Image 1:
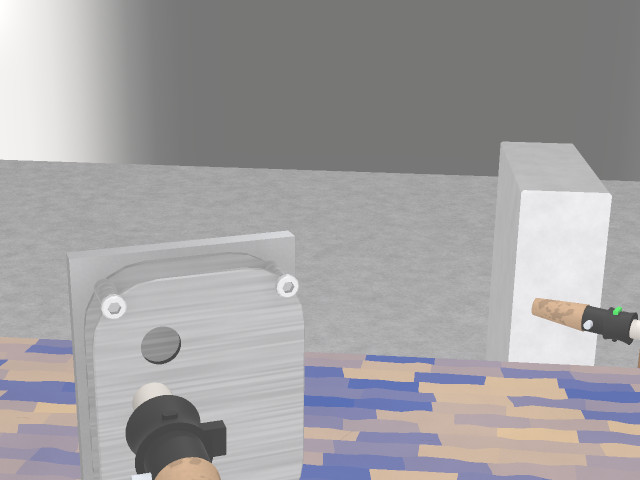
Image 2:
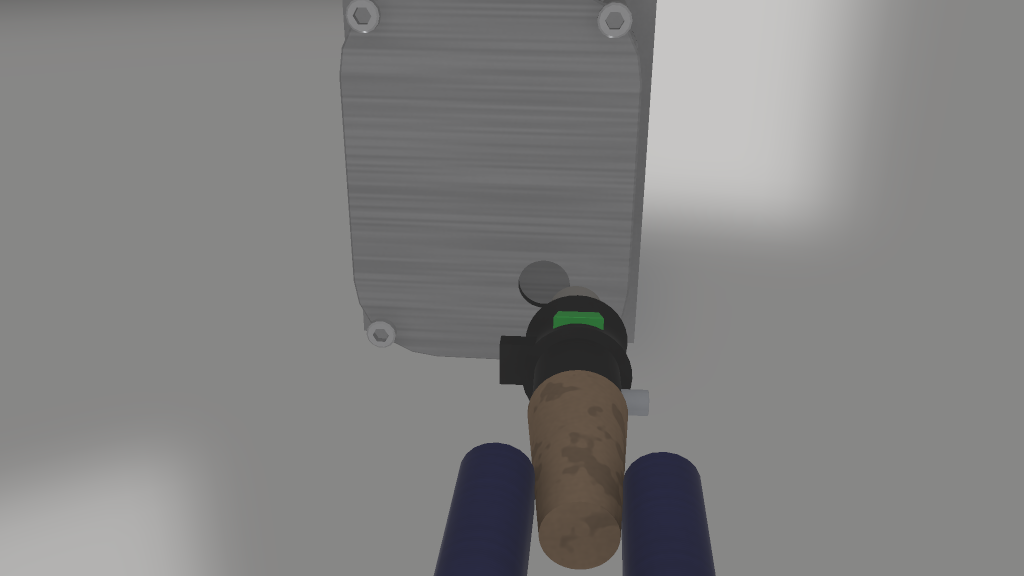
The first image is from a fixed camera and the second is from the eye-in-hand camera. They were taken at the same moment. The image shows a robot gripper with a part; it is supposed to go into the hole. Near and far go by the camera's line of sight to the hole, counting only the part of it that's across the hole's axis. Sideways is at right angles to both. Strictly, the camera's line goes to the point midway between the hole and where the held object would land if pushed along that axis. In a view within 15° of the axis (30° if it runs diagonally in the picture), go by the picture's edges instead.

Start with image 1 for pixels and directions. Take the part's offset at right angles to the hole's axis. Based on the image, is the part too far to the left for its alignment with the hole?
Yes
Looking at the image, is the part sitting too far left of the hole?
Yes
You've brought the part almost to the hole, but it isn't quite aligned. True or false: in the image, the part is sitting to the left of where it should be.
True
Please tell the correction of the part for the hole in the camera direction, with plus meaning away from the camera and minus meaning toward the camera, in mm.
-1.4 mm
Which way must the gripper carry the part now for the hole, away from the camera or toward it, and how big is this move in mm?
Toward the camera, 1.4 mm.
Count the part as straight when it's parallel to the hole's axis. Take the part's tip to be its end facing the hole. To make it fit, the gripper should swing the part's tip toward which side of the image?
Left
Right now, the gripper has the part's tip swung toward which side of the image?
Right
